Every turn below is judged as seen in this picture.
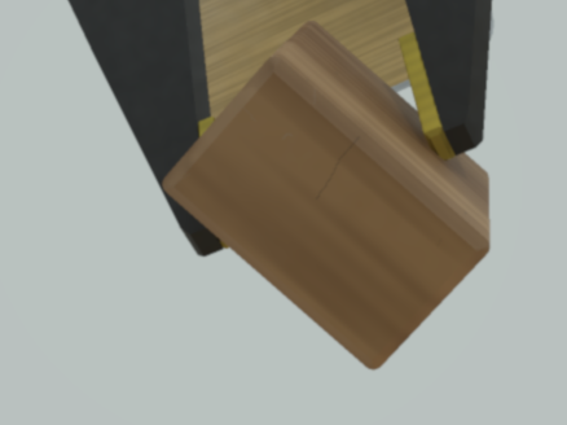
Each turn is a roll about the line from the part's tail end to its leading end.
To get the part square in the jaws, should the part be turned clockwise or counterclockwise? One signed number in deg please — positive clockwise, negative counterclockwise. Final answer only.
26
